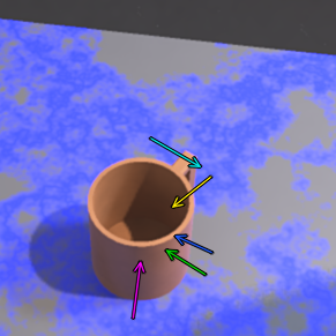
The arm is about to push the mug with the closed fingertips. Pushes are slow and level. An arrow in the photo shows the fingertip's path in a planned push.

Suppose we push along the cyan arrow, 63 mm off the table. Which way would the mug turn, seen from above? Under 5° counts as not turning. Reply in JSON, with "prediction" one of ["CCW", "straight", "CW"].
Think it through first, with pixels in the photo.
The push goes from [150, 138] to [199, 166].
In the photo, it goes mostly right.
The center of mass is at [145, 229]. Projected to the push's height, it's at [145, 210].
The push's line passes above the center of mass.
Pushing right, above the center of mass, turns it clockwise.
Answer: {"prediction": "CW"}
